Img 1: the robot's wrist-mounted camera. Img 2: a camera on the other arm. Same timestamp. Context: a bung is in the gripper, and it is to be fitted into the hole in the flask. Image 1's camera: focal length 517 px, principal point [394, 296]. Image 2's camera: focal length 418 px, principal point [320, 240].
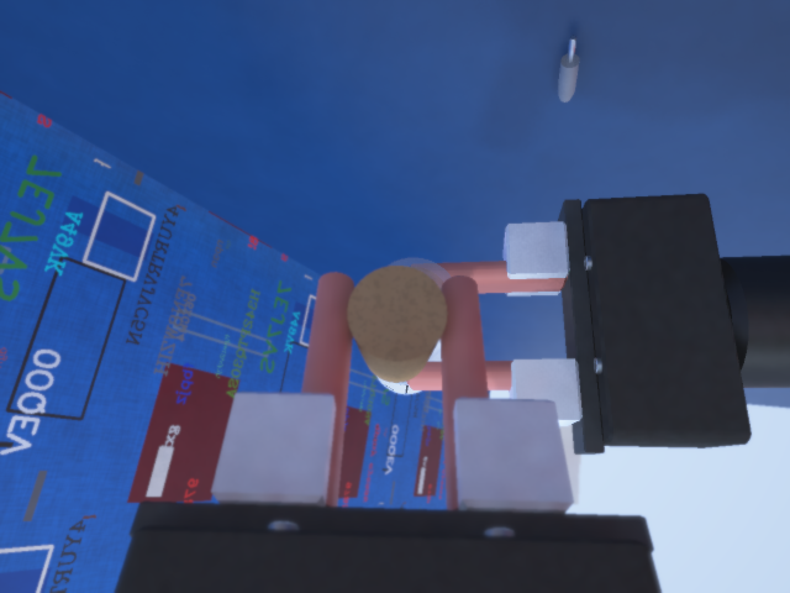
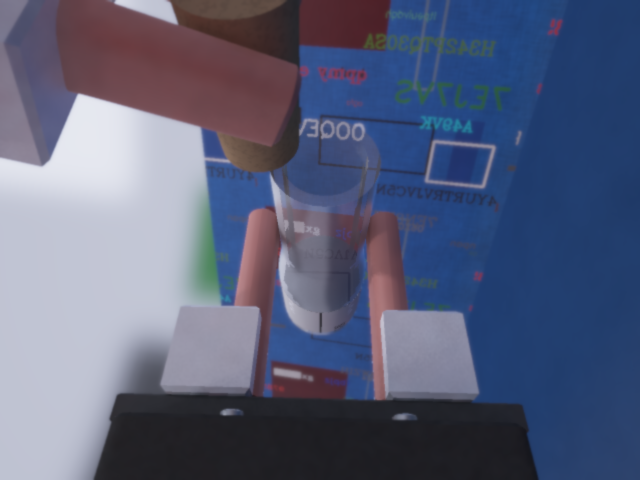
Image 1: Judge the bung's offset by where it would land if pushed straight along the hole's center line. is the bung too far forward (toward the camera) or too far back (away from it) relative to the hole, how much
too far forward, 16.3 mm
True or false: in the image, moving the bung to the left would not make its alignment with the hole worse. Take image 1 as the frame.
False
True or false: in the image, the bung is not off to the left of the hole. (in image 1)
False
